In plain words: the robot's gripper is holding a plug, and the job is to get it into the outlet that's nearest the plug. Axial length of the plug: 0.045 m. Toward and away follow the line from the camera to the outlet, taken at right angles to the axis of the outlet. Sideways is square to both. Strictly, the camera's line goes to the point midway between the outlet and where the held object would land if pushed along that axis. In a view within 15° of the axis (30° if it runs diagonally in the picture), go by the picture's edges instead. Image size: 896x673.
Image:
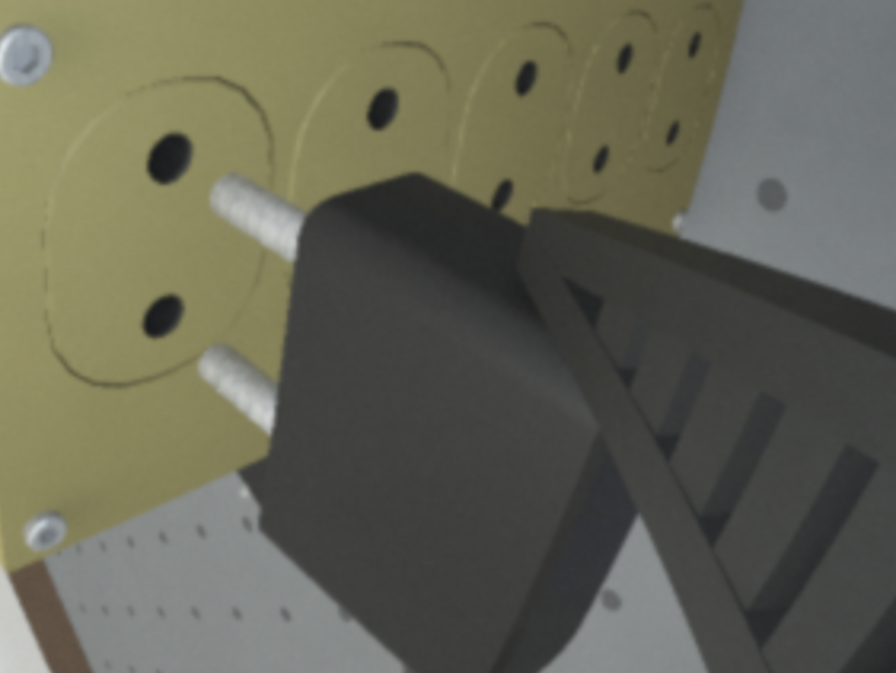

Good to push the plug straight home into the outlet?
Yes. It's lined up and straight, so slide it straight in.
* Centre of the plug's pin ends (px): [218, 279]
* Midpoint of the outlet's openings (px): [166, 241]
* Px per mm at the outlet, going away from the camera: 6.8
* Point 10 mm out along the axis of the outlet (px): [224, 284]
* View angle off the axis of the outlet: 44.7°
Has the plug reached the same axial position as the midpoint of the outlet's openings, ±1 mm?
No
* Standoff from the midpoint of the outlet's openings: 9.0 mm
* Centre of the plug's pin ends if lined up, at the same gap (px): [218, 279]
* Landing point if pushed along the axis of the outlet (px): [166, 241]
